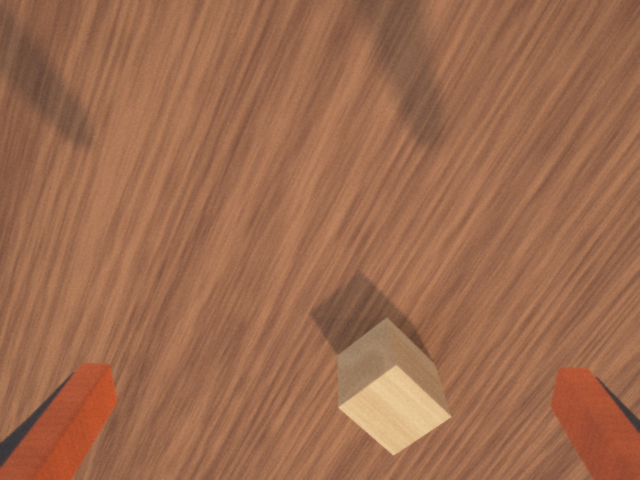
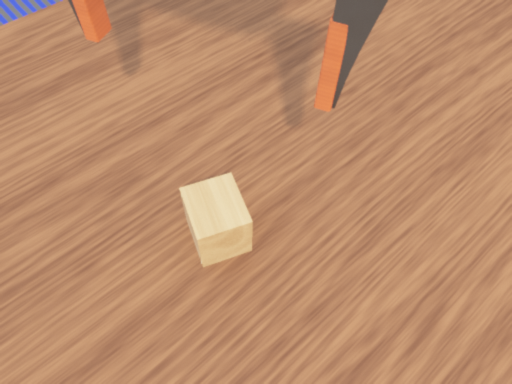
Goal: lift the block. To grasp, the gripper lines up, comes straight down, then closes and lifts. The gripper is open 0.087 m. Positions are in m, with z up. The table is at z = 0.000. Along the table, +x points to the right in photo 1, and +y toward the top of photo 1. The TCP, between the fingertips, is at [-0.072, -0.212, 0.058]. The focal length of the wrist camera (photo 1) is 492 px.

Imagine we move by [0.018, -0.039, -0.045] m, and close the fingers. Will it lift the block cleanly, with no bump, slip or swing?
Yes
